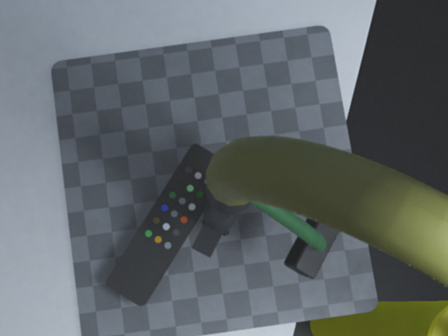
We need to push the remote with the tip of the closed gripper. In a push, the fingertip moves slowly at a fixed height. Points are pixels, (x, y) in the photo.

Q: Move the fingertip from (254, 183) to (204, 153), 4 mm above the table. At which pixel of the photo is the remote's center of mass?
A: (168, 224)

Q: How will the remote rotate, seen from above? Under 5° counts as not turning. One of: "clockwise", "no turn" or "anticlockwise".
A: anticlockwise
